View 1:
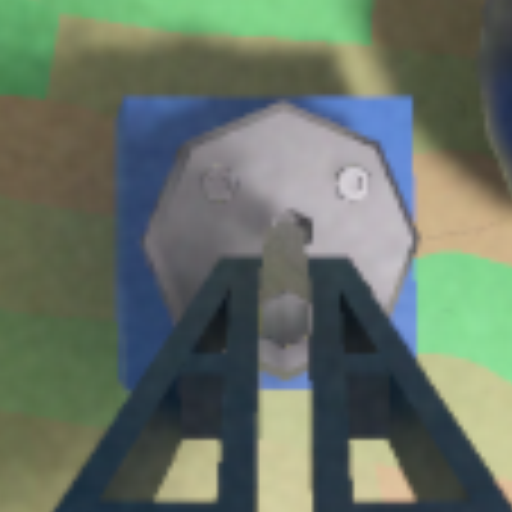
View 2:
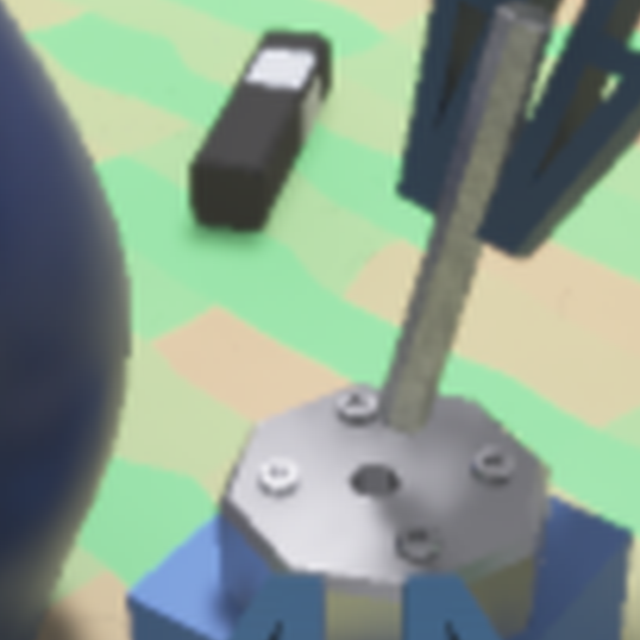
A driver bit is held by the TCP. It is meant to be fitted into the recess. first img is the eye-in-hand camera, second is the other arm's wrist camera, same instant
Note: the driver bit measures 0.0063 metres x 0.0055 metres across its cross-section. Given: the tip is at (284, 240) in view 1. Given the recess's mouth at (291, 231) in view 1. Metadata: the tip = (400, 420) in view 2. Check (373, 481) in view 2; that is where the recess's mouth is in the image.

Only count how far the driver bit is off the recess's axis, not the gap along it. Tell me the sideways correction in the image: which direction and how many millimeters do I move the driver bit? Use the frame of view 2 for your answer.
Left, 3.0 mm
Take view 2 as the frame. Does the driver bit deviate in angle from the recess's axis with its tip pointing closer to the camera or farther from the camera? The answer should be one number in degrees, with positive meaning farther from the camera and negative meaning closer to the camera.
-4
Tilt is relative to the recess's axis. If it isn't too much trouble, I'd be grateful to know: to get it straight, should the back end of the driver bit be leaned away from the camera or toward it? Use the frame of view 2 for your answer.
Toward
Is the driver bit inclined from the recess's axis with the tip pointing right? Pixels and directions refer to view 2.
no
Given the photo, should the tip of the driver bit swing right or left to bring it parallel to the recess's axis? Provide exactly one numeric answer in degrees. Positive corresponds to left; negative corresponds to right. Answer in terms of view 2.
-14
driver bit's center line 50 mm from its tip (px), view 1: (284, 315)
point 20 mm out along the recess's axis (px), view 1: (316, 225)
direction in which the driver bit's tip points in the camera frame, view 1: [0.00, -0.06, 1.00]
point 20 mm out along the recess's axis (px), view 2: (375, 347)
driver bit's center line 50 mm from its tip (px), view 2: (521, 34)
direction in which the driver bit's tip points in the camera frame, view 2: [-0.24, 0.81, 0.53]
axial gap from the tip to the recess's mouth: 9.4 mm
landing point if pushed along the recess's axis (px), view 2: (399, 481)
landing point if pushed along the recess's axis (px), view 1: (274, 242)
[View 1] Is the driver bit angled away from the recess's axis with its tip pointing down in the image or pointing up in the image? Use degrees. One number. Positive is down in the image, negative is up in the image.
-11
